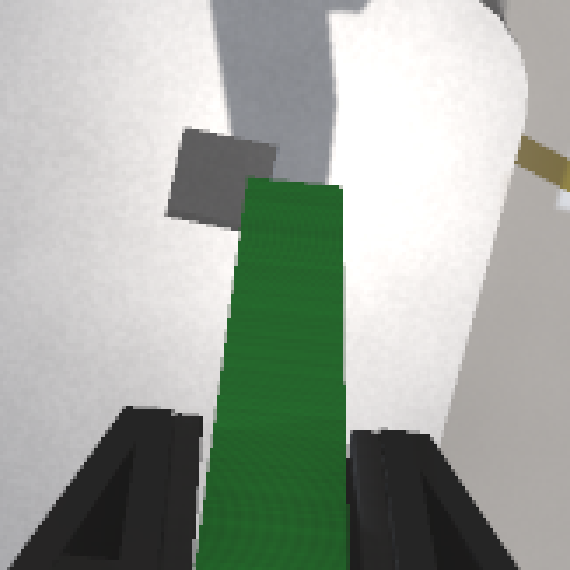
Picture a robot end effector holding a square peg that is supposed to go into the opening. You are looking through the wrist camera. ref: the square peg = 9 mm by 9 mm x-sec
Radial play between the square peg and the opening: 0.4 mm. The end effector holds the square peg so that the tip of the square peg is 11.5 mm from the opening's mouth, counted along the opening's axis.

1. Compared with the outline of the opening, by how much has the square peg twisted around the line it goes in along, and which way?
Anticlockwise, 7°.
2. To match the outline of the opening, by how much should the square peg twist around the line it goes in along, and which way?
Clockwise, 7°.
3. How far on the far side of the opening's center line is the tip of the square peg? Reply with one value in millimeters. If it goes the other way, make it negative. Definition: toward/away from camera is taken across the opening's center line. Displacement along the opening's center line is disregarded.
-0.3
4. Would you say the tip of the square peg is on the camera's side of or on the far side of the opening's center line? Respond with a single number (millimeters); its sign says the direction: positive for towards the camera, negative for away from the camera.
0.3
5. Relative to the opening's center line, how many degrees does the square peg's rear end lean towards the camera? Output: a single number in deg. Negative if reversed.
1
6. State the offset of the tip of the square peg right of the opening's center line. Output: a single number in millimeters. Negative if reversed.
6.8
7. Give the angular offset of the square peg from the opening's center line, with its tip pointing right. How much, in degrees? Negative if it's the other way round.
2
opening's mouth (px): x=222, y=181
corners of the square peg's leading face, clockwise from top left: x=247, y=175, x=342, y=185, x=332, y=274, x=238, y=264
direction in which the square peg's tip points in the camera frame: [0.07, -0.25, 0.97]
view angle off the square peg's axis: 21°
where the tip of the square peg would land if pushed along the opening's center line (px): x=289, y=181
